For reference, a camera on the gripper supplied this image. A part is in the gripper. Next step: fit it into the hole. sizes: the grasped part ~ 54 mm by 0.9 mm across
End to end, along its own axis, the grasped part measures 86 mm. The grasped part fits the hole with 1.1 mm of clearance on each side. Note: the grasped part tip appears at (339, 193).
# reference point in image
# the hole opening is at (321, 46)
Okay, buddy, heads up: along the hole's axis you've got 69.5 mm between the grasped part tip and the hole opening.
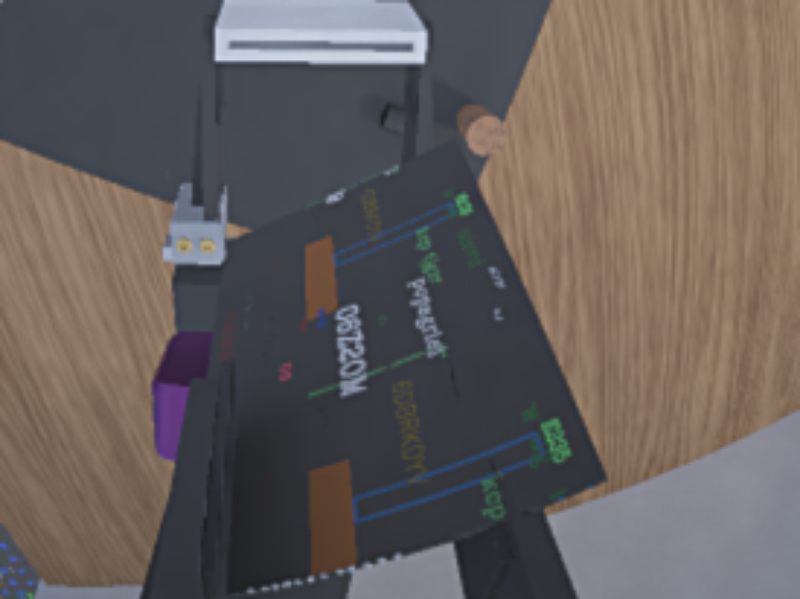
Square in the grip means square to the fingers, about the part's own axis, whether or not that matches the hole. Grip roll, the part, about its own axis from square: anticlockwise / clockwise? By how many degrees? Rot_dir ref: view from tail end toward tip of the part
anticlockwise, 29°
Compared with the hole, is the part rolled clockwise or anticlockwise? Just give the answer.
anticlockwise
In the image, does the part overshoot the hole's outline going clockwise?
No.
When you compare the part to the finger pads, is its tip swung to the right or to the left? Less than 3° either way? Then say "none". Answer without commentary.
none
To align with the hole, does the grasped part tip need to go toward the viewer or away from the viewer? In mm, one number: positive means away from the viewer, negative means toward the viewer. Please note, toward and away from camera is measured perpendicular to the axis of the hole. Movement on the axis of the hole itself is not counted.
-10
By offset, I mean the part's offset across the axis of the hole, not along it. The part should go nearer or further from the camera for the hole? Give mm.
Nearer, 10 mm.
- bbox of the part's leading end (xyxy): [232, 140, 451, 240]
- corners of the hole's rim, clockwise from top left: (227, 39), (414, 42), (414, 51), (227, 49)
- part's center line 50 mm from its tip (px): (357, 358)
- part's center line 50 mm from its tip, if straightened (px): (362, 358)
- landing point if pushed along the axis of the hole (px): (322, 76)
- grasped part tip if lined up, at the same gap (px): (338, 153)
